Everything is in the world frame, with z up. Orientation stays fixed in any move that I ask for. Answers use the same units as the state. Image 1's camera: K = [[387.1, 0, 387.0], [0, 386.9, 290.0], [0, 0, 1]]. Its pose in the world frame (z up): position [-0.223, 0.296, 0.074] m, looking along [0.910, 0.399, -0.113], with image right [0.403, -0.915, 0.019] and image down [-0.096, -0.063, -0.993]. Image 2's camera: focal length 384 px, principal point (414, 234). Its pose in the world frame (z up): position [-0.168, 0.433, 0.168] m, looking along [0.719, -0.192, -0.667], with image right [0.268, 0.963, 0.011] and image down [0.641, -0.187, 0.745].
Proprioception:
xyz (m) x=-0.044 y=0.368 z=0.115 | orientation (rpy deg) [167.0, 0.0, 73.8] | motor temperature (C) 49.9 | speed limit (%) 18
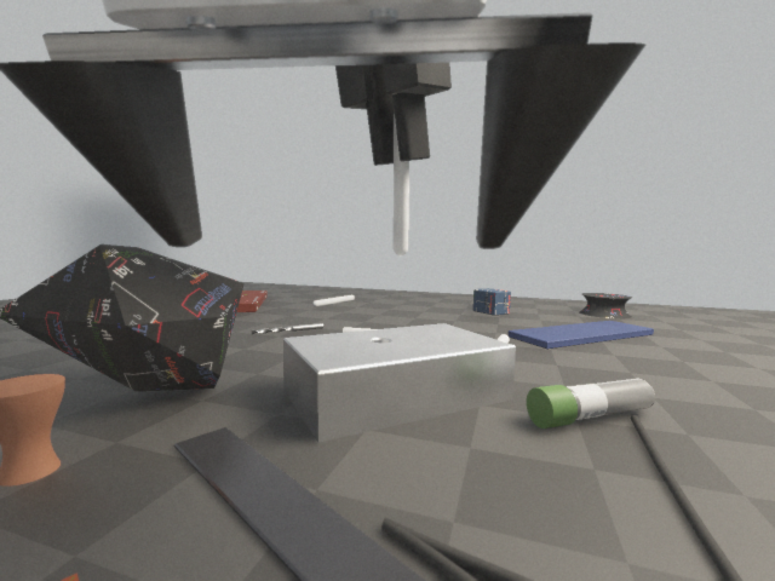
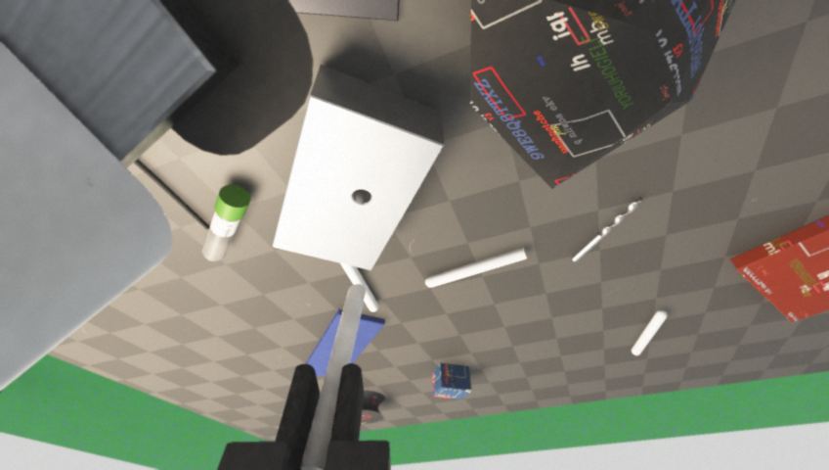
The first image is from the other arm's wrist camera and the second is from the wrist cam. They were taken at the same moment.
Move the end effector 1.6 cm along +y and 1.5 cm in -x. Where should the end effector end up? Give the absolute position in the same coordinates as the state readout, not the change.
x=-0.059 y=0.384 z=0.115
